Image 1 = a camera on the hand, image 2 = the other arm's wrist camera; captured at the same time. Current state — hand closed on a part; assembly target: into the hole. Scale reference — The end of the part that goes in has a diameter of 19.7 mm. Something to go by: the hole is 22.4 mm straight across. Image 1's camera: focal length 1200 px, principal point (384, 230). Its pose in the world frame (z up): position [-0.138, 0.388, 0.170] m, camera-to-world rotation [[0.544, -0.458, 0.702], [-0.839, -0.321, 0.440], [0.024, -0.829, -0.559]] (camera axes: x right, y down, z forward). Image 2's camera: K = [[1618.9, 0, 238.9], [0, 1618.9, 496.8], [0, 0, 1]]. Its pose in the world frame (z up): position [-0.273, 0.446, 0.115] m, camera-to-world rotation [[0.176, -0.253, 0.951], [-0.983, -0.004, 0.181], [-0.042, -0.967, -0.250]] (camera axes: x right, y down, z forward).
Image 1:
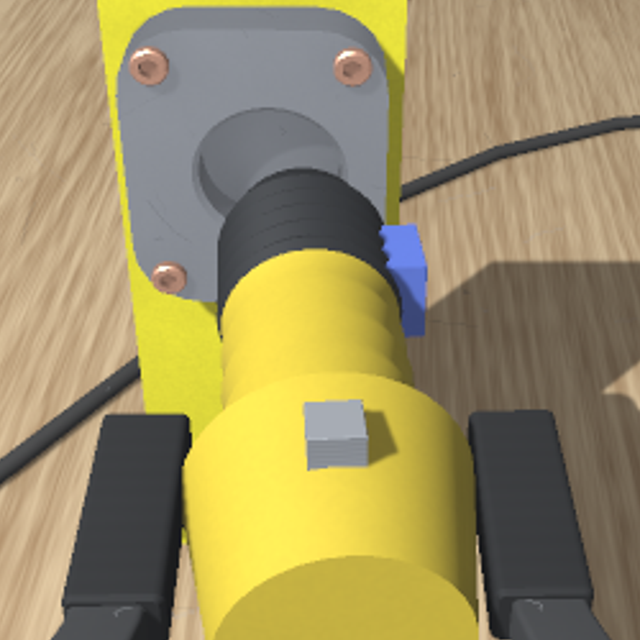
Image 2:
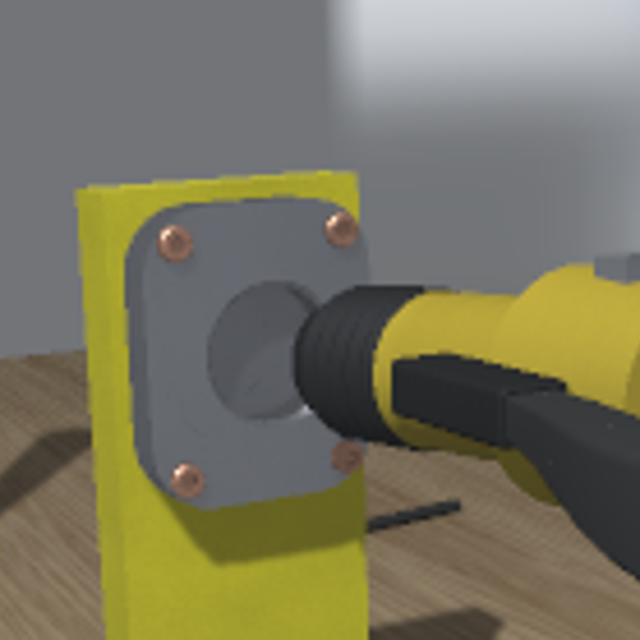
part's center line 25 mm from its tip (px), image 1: (310, 320)
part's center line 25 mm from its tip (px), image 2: (434, 370)
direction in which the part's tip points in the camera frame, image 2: [-0.48, -0.13, 0.86]
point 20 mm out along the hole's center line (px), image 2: (332, 371)
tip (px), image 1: (300, 224)
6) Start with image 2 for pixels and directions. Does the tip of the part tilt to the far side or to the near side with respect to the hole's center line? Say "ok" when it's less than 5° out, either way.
ok
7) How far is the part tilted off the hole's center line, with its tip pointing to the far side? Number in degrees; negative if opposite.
-3
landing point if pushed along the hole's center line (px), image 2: (301, 348)
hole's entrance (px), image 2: (274, 354)
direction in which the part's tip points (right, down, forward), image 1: [-0.11, -0.50, 0.86]
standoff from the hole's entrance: 14 mm
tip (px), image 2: (341, 360)
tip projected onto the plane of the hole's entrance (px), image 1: (302, 174)
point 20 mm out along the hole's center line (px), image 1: (264, 250)
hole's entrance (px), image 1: (270, 176)
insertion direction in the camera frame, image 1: [-0.04, -0.56, 0.83]
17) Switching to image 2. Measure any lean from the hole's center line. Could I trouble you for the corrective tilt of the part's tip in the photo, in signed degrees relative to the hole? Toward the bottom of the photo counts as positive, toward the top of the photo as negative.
-5°
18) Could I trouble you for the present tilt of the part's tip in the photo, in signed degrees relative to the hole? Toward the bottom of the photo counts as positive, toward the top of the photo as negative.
+5°
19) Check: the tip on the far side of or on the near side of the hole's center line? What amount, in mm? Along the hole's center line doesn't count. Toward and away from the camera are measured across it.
far side, 5 mm
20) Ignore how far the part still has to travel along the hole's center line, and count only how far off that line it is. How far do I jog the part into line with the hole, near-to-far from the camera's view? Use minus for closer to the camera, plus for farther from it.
-5 mm
